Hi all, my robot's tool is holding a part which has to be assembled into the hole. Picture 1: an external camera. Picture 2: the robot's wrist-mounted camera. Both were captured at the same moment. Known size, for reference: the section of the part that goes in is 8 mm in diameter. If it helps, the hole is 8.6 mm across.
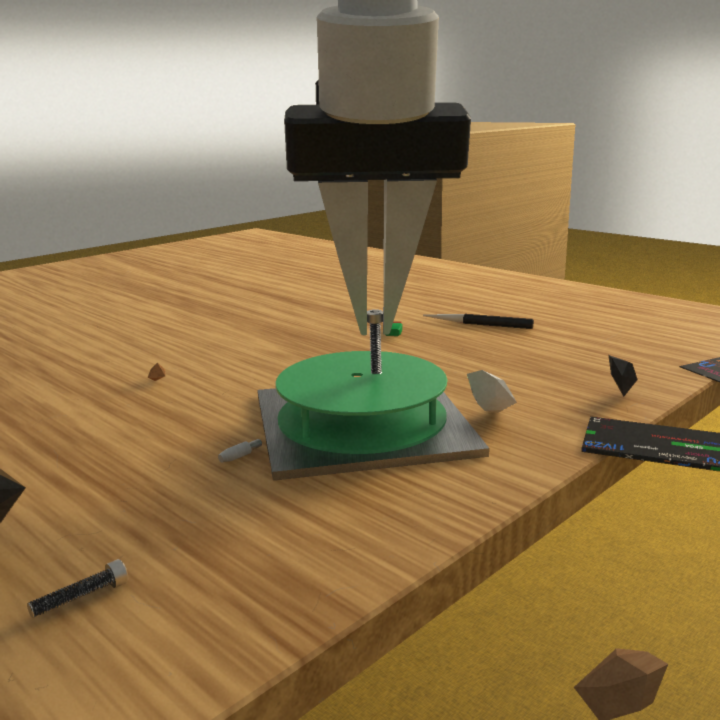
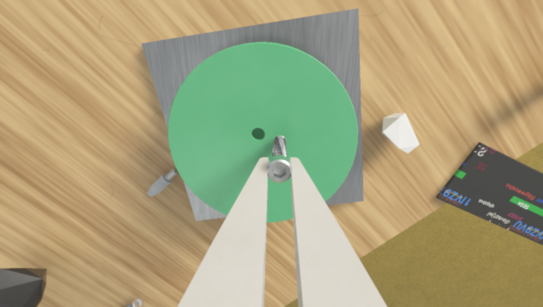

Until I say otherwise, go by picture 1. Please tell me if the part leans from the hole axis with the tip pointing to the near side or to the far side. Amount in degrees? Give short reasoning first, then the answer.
If it were straight, the part would be seen about 70° from end-on
It's seen about 70° from end-on
Its tail end leans 70 - 70 = 0°
So: 0°
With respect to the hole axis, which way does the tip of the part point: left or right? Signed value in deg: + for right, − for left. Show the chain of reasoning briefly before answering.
Tip at (376, 372)
30 mm back along its center line: (375, 332)
If it were straight, that would be at (375, 333)
The difference has a component of 0.4 px left
At about 1.42 px/mm, that's 0.4 / 1.42 = 0.3 mm
Its tail end leans asin(0.3 / 30) = 1° that way, so its tip points right
So: +1
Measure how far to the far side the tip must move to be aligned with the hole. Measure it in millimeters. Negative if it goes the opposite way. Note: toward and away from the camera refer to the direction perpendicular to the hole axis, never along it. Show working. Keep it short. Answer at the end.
Picture 1: tip at (376, 372), hole at (356, 374)
Picture 2: tip at (279, 141), hole at (258, 134)
Let g be the gap along the axis, d the offset away from picture 1's camera, and s the offset to the right in picture 1
s ≈ 13.9 mm
In picture 1 it looks 1.0 mm out along the axis: 0.94 g + 0.35 d = 1.0
In picture 2 it looks 1.4 mm out along the axis: 0.32 g - 0.93 d - 0.16 s = 1.4
Solving: g = 2.2 mm, d = -3.1 mm
So: +3.1
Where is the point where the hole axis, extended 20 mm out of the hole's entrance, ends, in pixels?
(356, 348)
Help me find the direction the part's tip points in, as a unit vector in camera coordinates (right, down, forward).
[0.03, 0.94, 0.33]
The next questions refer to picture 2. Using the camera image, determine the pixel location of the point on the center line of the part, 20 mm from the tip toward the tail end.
(279, 152)
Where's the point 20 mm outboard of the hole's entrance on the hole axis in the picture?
(255, 145)
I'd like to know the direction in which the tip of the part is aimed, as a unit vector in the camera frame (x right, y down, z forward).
[0.02, -0.39, 0.92]
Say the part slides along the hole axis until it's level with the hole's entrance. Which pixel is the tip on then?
(279, 140)
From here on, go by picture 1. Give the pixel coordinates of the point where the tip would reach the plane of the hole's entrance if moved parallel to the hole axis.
(376, 375)
